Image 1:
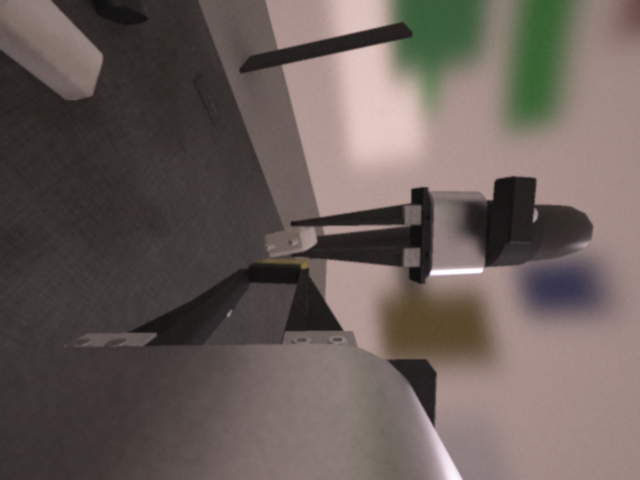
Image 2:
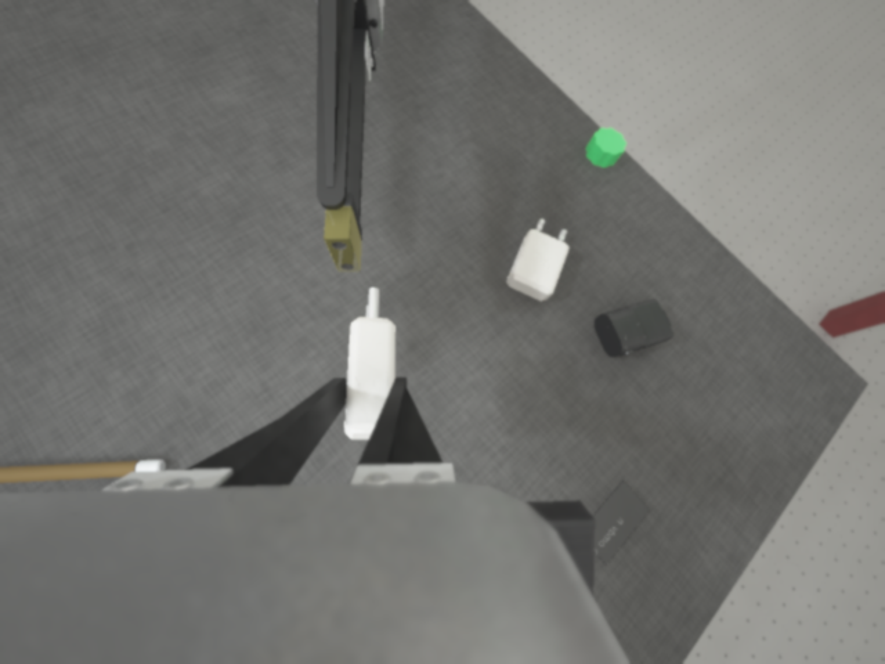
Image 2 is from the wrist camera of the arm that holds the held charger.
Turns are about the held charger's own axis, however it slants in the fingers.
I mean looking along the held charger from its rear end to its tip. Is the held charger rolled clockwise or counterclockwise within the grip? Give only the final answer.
clockwise

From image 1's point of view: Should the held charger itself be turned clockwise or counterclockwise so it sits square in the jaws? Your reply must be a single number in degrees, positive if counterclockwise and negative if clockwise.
-12

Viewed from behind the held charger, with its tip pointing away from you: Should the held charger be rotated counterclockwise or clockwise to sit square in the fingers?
counterclockwise
